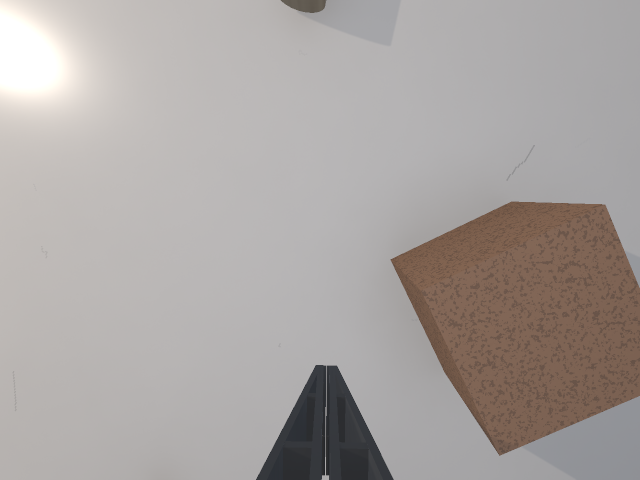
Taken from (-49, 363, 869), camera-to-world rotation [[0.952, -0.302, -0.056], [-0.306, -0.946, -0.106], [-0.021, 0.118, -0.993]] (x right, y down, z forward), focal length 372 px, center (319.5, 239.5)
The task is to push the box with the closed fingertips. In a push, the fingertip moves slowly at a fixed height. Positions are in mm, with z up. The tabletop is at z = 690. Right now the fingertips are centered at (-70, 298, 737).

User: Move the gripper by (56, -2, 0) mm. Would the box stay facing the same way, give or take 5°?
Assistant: Yes.

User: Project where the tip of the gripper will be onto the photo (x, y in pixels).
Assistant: (473, 340)

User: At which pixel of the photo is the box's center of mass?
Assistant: (506, 308)
